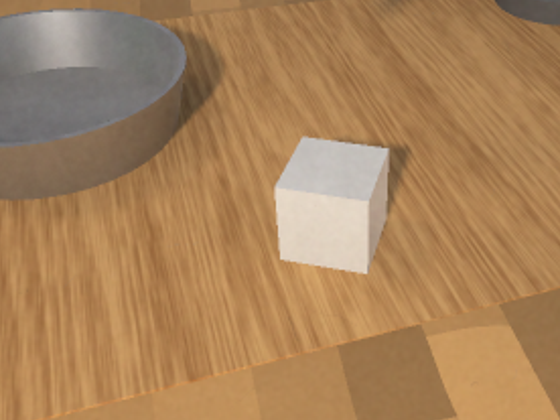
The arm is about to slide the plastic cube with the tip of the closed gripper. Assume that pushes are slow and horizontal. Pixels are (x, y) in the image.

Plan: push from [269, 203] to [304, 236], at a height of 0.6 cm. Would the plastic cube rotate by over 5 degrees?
Yes
